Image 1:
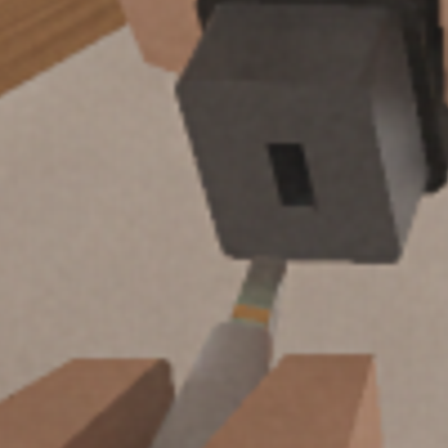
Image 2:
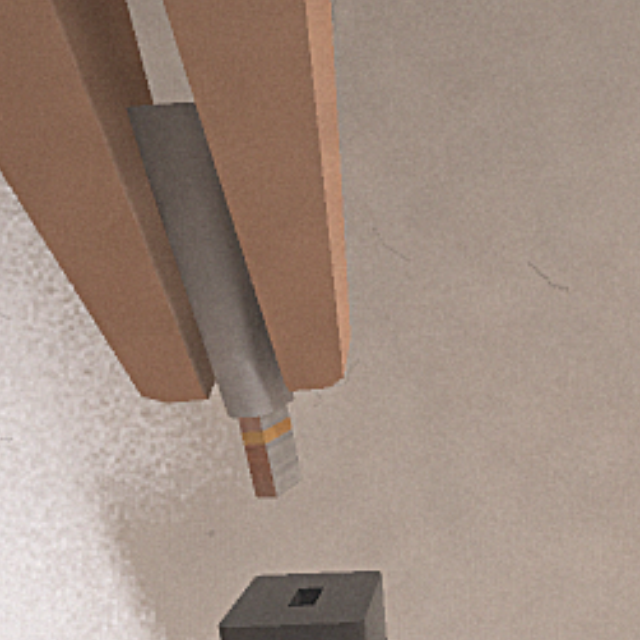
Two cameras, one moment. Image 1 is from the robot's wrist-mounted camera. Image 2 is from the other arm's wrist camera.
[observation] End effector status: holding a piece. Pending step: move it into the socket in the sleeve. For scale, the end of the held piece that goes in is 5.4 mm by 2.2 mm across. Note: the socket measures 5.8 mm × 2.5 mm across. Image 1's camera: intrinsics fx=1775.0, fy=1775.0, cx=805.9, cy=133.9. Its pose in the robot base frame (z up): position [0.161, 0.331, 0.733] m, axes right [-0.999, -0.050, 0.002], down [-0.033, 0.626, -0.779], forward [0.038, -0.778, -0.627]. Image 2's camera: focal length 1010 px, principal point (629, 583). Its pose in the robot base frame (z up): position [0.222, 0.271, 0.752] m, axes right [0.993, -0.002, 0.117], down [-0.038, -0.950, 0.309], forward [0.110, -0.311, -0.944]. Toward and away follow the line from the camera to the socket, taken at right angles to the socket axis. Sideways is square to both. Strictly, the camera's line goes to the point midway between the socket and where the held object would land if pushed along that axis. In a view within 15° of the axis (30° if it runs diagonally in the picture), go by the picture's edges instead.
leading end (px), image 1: (266, 287)
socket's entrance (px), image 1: (291, 175)
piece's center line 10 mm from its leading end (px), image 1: (229, 391)
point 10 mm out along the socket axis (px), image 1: (250, 275)
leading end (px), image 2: (279, 488)
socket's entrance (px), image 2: (306, 596)
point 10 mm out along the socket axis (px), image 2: (295, 498)
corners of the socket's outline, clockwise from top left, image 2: (298, 588), (323, 587), (314, 605), (287, 606)
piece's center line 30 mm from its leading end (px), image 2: (206, 151)
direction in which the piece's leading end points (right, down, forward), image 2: [0.07, 0.91, 0.40]
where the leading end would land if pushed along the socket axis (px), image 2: (291, 597)
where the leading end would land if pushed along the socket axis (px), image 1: (312, 177)
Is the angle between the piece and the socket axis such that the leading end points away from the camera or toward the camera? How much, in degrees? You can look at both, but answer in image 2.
away, 4°
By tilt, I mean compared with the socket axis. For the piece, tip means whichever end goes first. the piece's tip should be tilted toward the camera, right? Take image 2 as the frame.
yes
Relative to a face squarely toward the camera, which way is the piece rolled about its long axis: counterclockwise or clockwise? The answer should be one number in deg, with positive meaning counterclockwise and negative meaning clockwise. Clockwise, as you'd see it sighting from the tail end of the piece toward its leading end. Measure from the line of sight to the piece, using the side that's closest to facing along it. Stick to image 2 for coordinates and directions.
-30
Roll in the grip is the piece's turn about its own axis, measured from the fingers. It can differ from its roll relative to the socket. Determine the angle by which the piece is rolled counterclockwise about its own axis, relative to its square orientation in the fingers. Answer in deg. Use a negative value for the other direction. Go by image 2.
-16
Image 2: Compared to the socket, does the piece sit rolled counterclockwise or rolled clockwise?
clockwise
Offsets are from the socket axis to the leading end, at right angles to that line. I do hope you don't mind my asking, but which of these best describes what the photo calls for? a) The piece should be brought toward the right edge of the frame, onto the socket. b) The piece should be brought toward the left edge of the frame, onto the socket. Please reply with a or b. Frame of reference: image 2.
a
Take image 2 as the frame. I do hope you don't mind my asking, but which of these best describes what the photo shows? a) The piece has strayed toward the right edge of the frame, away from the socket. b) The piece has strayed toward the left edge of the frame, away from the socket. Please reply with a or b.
b
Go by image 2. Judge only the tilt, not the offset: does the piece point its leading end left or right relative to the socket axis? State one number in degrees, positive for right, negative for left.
6
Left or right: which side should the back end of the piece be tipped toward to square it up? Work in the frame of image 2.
Right
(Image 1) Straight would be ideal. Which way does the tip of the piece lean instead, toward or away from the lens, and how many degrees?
Away from the lens, 7°
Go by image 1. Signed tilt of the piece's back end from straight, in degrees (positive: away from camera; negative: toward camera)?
-7°
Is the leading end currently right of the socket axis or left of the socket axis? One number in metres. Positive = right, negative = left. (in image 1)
0.0013
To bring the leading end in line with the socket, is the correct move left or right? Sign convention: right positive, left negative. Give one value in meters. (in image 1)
-0.0013
